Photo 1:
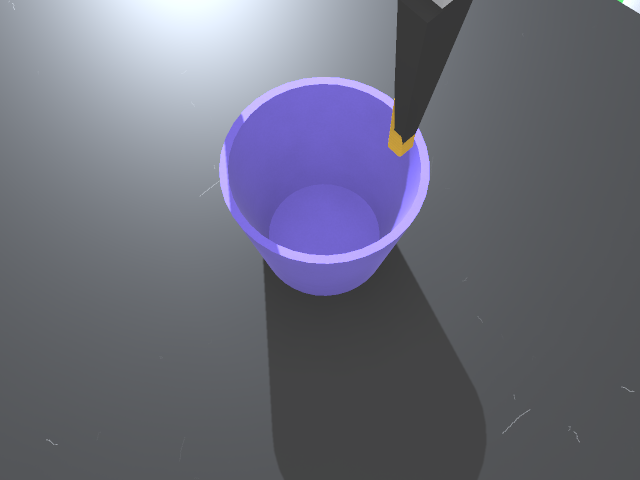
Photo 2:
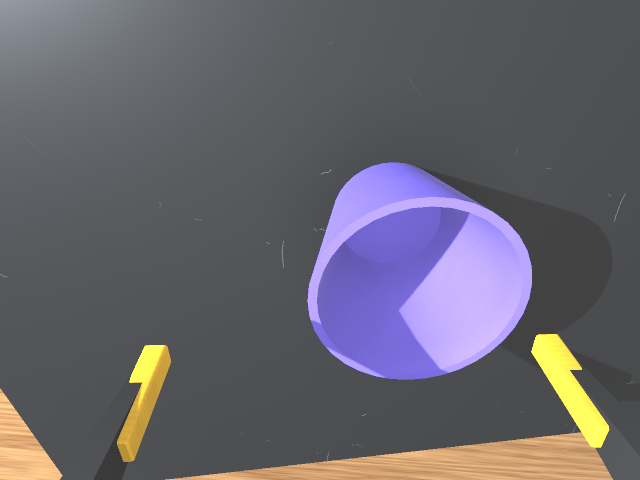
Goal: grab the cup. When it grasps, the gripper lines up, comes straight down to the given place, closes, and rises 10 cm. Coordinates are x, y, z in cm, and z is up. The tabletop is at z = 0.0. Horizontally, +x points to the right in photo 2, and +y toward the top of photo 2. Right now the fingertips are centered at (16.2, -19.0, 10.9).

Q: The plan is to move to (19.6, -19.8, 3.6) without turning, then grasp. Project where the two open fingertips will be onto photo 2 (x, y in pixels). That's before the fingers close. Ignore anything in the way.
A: (296, 248) and (531, 242)

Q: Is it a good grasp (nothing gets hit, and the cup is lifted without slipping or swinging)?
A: Yes.
